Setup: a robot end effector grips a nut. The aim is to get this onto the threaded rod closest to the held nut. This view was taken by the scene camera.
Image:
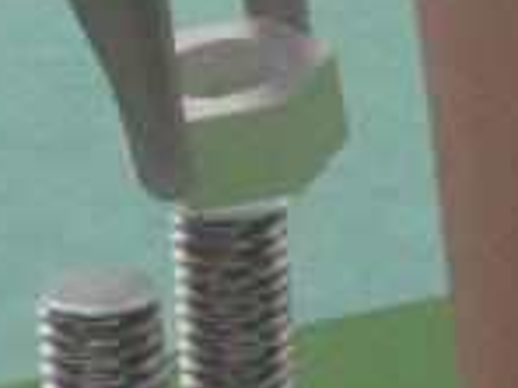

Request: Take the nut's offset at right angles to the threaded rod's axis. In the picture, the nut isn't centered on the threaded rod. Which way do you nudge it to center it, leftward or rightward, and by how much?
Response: Leftward, 2.6 mm

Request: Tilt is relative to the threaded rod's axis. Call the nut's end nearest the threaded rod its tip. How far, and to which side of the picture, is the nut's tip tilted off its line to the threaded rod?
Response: 7° to the right

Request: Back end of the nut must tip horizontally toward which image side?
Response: Right

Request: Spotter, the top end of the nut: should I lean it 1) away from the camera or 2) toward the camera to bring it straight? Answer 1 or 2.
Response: 1

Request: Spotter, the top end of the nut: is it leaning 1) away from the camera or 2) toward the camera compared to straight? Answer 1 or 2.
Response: 2

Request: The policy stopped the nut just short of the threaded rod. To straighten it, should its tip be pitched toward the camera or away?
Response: Its tip should be pitched toward the camera.
